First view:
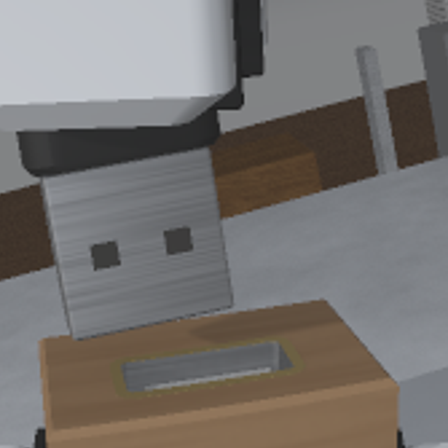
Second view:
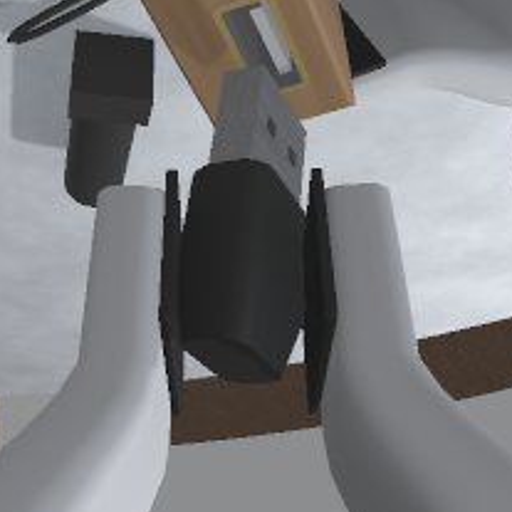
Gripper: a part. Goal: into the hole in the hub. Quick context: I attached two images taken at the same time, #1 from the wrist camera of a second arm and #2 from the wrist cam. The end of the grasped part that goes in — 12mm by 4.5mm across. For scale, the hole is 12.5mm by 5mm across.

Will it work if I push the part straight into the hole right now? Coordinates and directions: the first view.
Not yet. Tilt the part's back end 5° right and 9° to the near side, pivoting on its tip. Twist it 4° clockwise, as seen from its back end. Move the part 3.9 mm right and 0.6 mm to the near side. Then push it straight in.

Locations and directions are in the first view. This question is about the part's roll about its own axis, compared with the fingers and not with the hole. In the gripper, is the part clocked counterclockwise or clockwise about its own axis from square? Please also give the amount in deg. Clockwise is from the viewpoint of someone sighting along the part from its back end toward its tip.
counterclockwise, 25°

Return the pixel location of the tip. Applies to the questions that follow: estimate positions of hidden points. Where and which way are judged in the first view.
(150, 318)

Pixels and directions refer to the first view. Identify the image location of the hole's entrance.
(206, 366)

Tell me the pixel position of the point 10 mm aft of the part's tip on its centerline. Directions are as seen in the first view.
(126, 185)

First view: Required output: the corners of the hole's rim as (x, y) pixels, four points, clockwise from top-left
(119, 363), (277, 340), (295, 368), (127, 393)

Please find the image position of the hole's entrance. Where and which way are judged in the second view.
(263, 49)

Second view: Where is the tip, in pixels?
(266, 102)

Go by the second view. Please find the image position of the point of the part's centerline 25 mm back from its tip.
(238, 320)

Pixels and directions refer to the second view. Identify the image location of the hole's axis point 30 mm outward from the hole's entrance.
(276, 292)

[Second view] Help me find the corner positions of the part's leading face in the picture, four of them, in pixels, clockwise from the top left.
(223, 70), (263, 61), (307, 131), (269, 138)

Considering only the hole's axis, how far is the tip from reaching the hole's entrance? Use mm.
4.0 mm

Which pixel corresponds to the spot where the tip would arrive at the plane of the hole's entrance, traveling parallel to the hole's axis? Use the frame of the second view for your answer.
(265, 76)

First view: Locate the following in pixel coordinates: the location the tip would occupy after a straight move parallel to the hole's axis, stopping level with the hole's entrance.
(154, 367)

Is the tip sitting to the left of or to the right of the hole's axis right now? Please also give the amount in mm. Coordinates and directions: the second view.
right, 0.1 mm
